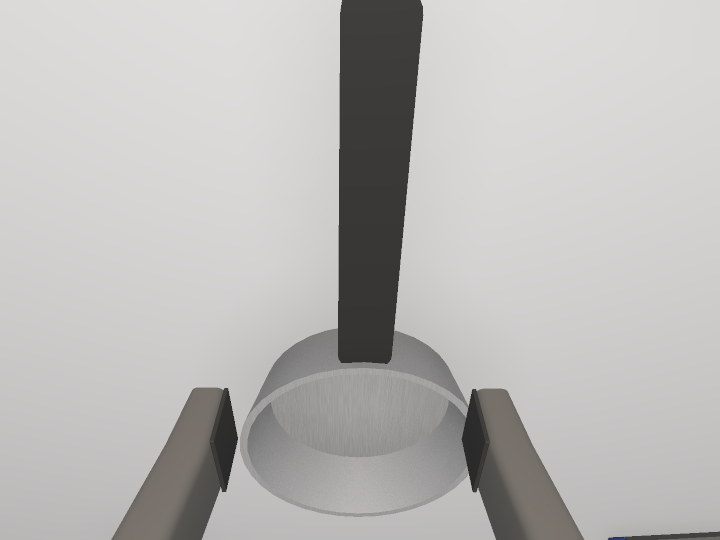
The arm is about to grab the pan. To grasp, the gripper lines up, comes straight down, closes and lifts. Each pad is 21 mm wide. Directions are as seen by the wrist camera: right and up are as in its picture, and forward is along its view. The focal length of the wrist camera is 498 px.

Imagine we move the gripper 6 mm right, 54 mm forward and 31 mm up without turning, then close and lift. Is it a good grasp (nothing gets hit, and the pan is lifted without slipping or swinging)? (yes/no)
yes

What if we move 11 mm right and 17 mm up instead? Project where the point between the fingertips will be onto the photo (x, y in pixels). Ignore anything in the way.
(390, 352)

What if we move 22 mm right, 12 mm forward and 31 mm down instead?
(426, 507)

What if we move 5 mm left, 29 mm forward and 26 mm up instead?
(337, 310)

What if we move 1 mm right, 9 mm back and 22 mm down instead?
(354, 509)

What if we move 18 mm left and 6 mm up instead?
(284, 391)

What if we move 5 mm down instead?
(350, 431)

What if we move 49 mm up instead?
(350, 237)
